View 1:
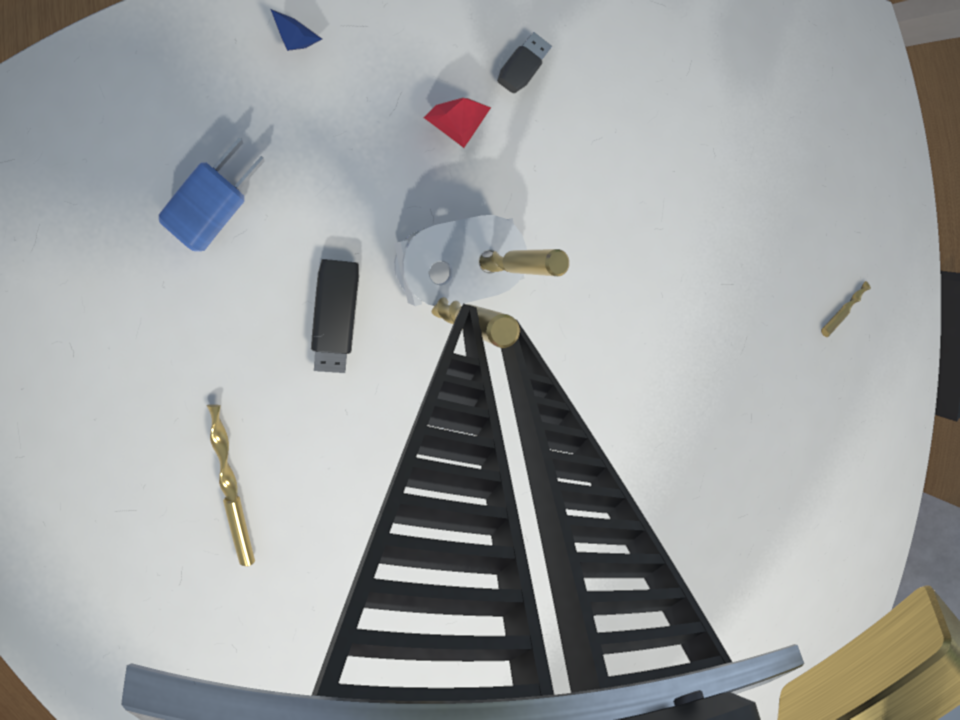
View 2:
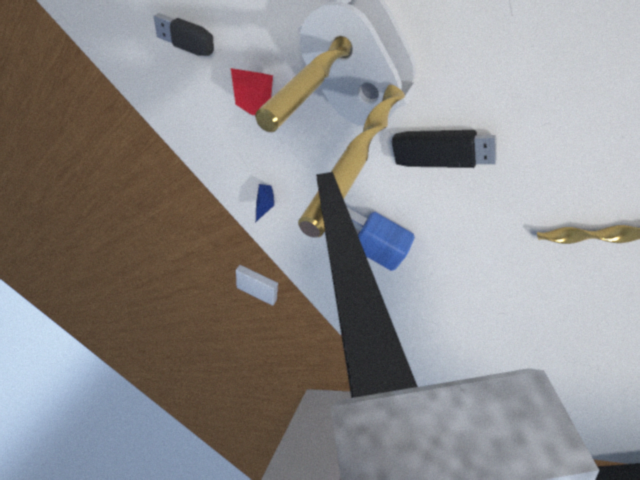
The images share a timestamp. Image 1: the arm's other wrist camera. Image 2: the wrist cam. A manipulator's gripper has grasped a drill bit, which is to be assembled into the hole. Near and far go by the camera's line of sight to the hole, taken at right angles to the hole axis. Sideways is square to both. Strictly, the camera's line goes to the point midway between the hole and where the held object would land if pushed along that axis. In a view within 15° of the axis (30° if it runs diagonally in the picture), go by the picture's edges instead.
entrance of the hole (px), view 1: (440, 272)
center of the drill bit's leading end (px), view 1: (439, 306)
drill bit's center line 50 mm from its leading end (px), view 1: (471, 318)
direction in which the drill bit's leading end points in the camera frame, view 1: [-0.27, -0.18, 0.95]
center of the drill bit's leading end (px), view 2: (396, 91)
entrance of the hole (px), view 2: (368, 93)
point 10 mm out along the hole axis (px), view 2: (359, 104)
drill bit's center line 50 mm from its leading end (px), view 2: (349, 165)
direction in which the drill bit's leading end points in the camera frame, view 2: [0.42, -0.69, 0.59]
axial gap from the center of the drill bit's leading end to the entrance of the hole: 2 mm
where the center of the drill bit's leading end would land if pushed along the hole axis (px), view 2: (398, 89)
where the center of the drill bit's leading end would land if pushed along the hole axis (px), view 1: (438, 306)
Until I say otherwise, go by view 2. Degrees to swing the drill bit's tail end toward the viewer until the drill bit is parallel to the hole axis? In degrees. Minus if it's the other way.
3
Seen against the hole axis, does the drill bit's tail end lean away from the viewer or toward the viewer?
away
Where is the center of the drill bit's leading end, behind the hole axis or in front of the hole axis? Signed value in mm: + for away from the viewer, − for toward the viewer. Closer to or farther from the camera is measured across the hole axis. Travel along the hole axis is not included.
-10
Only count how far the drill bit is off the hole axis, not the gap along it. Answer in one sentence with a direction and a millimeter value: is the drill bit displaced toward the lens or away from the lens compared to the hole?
It is displaced 10 mm toward the lens.
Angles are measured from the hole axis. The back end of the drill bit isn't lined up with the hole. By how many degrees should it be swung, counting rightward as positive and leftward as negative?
-2°
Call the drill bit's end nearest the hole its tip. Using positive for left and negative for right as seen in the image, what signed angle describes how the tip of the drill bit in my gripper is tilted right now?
2°
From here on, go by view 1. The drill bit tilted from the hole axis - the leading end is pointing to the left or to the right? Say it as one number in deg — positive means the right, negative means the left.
3
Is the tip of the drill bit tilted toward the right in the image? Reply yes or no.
yes
